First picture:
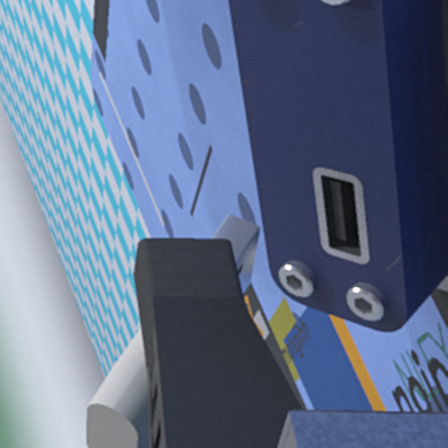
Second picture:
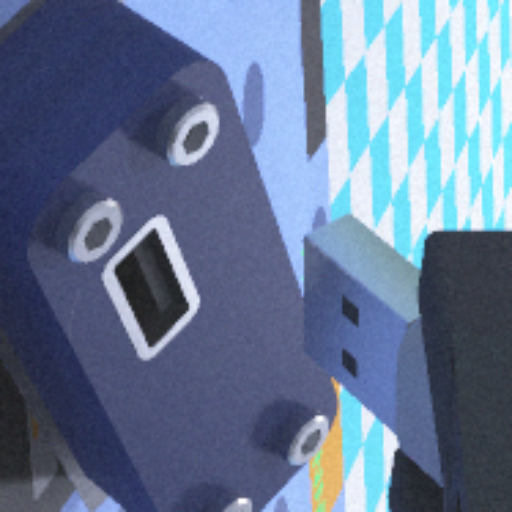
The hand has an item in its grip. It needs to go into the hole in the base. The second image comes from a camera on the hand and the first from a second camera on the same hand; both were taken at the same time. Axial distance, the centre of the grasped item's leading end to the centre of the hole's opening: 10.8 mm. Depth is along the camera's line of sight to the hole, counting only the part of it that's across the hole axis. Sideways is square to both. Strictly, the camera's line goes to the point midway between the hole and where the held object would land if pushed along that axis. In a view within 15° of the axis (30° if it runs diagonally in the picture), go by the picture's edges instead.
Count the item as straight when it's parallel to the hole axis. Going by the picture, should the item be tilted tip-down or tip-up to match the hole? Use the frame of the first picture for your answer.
tip-down
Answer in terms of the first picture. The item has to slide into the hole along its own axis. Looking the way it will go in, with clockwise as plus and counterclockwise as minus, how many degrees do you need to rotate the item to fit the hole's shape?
-18°
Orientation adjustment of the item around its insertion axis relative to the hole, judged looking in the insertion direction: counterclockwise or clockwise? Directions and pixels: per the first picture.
counterclockwise
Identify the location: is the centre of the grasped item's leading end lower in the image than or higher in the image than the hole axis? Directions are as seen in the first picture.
higher
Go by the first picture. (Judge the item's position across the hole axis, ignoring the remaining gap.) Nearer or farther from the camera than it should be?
farther
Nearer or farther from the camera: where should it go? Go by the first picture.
nearer
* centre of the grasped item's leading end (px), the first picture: [240, 247]
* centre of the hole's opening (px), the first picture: [341, 216]
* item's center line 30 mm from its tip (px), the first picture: [128, 413]
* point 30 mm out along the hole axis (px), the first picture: [207, 351]
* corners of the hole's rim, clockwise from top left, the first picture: [320, 173], [354, 182], [361, 257], [329, 247]
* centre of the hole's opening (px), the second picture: [152, 289]
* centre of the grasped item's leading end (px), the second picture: [325, 282]
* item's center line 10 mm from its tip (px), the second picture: [412, 357]
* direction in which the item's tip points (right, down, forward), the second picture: [-0.52, -0.47, 0.71]
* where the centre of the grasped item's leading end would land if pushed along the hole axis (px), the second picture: [223, 210]
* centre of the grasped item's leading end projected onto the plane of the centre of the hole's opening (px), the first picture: [285, 204]
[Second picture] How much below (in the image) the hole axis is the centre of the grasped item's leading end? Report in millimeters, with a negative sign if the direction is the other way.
-8.2
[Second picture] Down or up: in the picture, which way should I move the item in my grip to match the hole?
down
